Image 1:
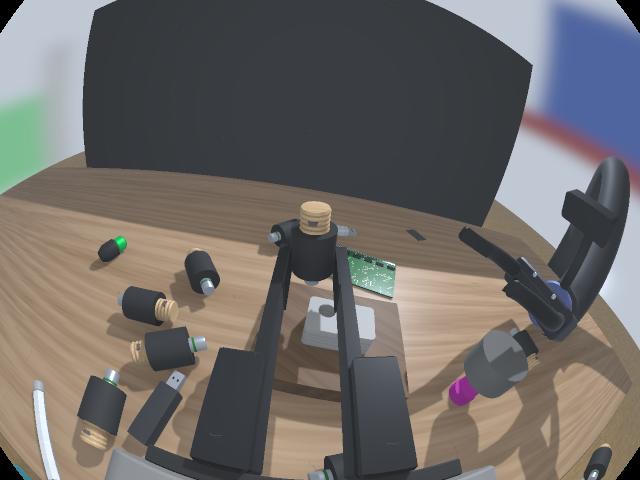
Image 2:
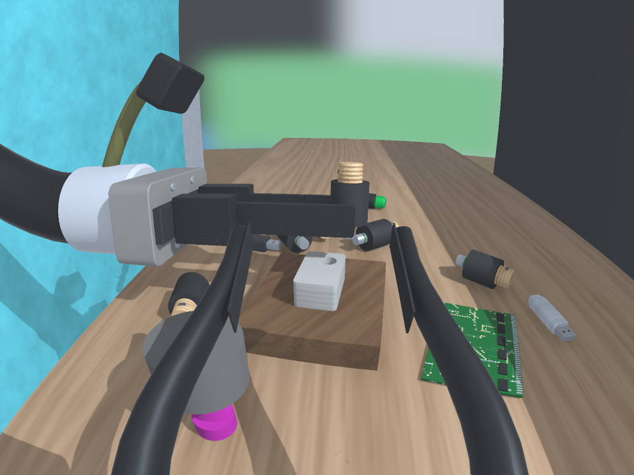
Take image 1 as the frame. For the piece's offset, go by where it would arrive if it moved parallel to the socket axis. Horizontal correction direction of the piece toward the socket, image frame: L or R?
R

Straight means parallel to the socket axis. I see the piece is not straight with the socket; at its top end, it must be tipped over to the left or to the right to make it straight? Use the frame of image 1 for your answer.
It must be tipped to the right.

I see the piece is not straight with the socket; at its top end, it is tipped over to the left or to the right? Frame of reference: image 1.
It is tipped to the left.

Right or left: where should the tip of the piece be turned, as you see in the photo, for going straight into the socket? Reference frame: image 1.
left

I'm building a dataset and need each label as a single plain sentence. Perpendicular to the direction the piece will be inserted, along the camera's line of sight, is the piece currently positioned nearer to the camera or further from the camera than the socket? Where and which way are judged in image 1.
It is positioned further from the camera.

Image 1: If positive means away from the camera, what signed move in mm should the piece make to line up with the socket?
-11 mm

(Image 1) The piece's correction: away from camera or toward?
Toward the camera.
